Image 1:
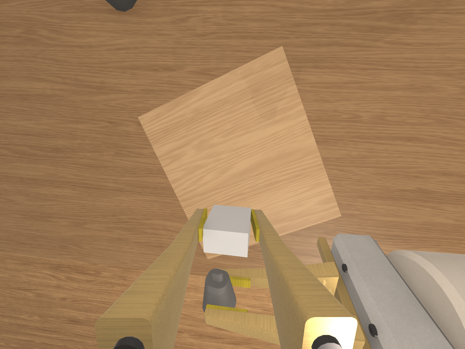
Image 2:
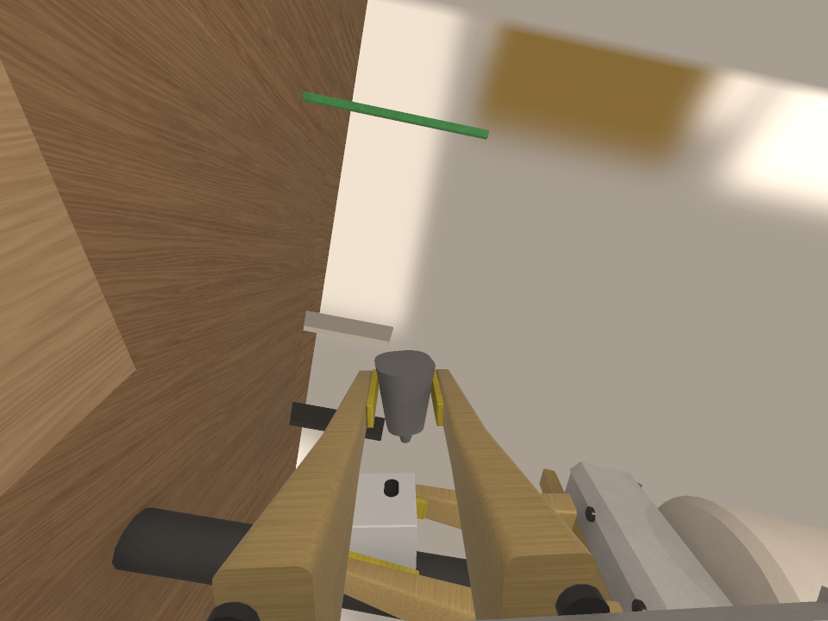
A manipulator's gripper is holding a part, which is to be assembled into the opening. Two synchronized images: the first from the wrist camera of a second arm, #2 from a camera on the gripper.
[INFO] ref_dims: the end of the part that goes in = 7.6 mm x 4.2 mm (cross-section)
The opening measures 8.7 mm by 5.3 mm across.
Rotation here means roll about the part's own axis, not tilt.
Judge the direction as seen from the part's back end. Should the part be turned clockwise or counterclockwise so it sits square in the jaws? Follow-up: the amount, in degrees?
clockwise, 11°
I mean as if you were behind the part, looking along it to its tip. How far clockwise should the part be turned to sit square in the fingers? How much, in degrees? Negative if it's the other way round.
11
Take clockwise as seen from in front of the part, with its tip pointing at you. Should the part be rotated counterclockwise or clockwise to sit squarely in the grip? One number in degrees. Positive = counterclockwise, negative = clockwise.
11
